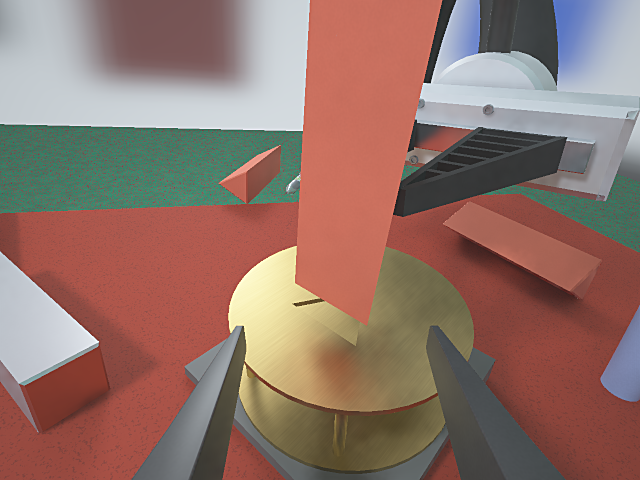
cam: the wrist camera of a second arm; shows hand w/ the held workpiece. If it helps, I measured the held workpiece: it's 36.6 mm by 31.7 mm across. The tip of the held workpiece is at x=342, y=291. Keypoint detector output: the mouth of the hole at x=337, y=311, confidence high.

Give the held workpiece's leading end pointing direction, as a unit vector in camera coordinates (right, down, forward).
[-0.08, 0.80, 0.60]

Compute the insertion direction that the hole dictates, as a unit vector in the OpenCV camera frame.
[-0.03, 0.85, 0.53]

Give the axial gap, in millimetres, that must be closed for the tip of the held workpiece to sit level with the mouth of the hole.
12.9 mm

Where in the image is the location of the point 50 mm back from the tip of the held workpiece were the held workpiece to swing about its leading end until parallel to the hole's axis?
x=351, y=184

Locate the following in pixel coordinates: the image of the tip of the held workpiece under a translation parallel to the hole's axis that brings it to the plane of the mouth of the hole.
x=341, y=313

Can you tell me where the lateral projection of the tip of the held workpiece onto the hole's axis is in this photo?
x=339, y=289

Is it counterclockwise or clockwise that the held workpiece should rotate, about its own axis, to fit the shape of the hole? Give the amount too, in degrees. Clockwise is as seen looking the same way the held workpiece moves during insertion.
clockwise, 6 degrees

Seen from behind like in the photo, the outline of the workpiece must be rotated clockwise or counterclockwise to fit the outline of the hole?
clockwise

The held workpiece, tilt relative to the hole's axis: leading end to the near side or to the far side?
far side

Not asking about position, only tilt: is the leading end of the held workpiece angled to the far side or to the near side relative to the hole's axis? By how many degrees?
far side, 4 degrees

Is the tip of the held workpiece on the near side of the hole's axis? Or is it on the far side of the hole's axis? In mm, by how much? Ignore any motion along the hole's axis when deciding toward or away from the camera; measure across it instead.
near side, 1.4 mm

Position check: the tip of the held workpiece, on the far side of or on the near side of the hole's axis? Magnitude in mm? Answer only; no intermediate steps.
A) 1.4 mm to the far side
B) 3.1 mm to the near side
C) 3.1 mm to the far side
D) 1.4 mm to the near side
D
